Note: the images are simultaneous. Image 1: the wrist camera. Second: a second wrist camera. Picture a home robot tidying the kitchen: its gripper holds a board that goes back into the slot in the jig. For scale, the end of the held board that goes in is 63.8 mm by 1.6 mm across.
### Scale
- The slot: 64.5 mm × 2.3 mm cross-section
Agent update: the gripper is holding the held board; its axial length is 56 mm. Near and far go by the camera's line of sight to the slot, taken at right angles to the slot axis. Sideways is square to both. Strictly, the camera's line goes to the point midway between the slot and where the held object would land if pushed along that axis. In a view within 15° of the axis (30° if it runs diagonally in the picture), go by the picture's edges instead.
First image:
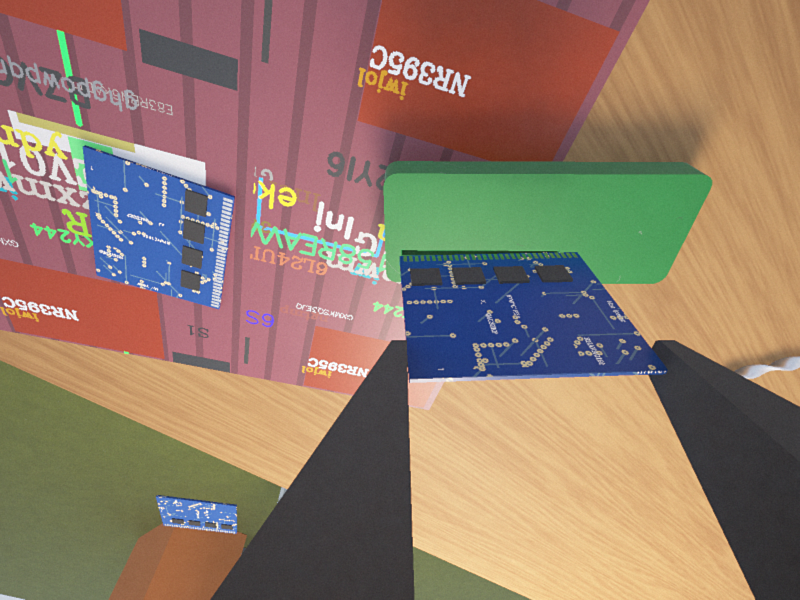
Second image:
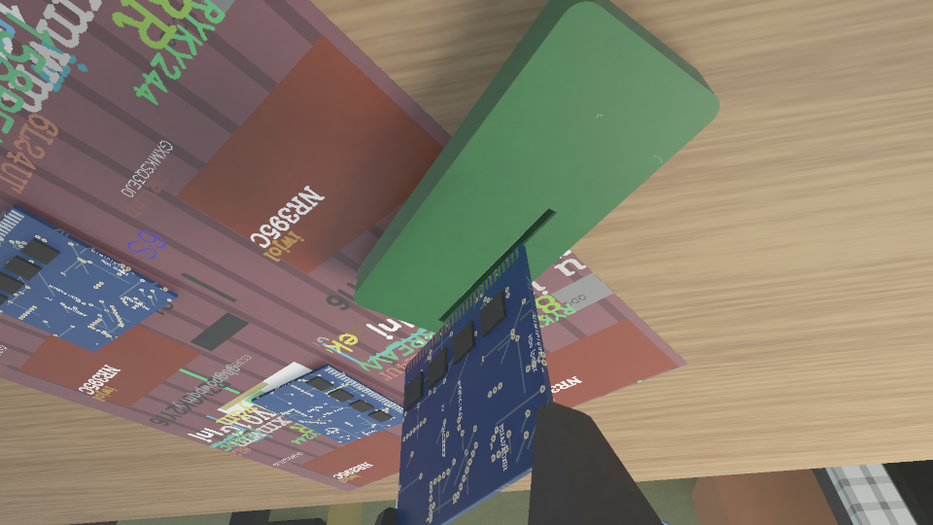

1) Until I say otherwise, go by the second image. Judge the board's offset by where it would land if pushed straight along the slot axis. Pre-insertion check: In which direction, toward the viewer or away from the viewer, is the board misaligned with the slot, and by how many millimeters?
Toward the viewer, 5.4 mm
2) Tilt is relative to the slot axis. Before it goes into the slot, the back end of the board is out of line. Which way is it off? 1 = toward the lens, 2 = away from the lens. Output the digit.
1
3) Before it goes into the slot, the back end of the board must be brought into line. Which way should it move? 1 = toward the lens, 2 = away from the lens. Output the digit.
2
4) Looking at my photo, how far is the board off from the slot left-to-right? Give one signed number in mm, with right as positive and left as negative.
-10.3 mm
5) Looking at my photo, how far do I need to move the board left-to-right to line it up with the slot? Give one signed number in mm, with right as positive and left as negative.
+10.3 mm
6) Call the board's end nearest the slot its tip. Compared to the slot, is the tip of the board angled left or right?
Left.
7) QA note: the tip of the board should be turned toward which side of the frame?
Right
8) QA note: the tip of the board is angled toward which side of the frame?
Left
